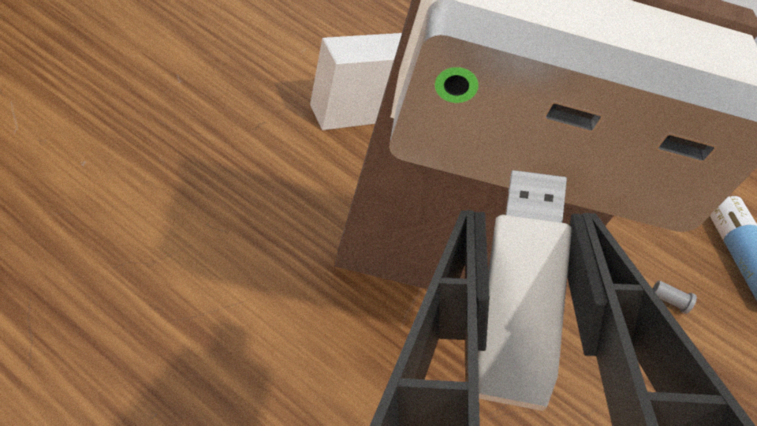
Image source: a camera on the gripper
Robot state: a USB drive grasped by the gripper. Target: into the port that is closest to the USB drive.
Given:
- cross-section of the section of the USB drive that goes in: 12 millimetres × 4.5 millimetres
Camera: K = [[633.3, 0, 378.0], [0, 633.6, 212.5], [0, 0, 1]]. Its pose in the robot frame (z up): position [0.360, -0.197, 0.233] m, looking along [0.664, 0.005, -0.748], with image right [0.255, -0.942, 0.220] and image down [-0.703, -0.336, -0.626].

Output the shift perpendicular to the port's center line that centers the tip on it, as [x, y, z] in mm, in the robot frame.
[1.1, -8.6, 2.6]

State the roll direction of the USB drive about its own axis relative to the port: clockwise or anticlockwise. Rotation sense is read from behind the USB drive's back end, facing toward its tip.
anticlockwise

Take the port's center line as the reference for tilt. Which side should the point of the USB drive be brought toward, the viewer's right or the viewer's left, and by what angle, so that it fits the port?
The viewer's left, 9°

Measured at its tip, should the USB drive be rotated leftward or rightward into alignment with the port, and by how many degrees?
Leftward, 9°

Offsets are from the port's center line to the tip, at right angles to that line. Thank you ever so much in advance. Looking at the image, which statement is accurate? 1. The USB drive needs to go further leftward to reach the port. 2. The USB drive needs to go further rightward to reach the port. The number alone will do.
2

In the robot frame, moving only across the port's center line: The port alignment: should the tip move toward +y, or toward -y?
-y

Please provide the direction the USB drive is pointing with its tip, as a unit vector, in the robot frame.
[0.93, 0.12, 0.34]

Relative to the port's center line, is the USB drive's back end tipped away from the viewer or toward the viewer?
away

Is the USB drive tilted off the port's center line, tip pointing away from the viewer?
no
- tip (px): [538, 177]
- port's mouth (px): [573, 117]
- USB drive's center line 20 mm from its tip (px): [528, 261]
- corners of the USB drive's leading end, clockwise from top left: [511, 169], [567, 176], [563, 185], [510, 178]
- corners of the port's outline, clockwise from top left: [553, 103], [601, 116], [592, 130], [544, 118]
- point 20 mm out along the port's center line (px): [579, 174]
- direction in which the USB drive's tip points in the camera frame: [0.20, -0.91, 0.36]
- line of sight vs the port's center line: 40 degrees
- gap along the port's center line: 21.7 mm
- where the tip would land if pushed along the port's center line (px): [535, 115]
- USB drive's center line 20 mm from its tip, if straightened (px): [541, 246]
